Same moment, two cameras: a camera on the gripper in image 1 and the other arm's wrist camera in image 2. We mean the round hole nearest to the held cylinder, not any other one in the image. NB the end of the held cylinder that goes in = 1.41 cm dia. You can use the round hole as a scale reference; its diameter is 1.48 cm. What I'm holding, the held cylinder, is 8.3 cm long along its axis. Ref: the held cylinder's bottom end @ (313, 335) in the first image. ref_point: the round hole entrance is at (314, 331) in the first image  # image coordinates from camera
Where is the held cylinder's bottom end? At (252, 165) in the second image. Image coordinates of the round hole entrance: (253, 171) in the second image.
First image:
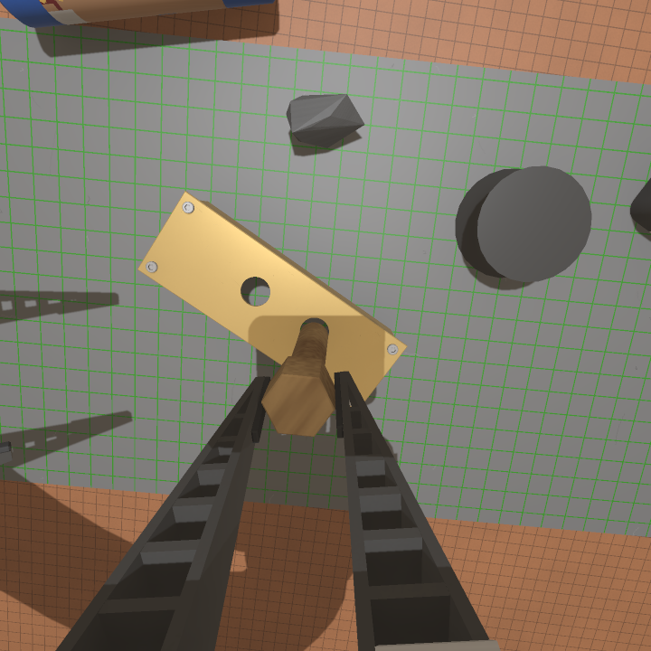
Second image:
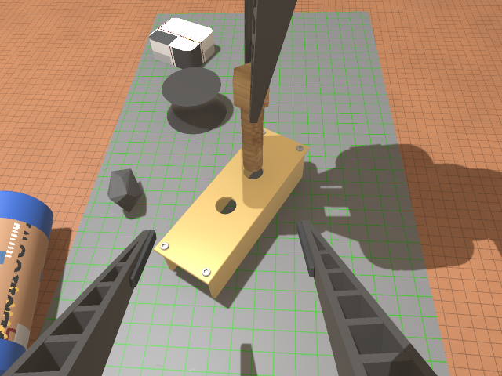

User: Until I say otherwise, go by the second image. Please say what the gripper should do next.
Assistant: It's lined up and straight, so guide it straight in.
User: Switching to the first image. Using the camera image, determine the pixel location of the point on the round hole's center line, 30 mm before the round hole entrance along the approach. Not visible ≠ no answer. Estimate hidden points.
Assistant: (312, 348)
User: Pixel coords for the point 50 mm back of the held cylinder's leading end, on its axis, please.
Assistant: (306, 370)
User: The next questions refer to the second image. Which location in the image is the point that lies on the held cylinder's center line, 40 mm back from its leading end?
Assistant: (252, 127)
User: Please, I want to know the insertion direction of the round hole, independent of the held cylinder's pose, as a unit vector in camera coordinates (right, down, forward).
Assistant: [0.05, 0.60, 0.80]
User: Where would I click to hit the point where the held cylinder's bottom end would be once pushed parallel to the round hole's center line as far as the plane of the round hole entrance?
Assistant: (253, 171)
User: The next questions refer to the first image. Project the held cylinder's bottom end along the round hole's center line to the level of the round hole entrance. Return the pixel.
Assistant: (314, 331)
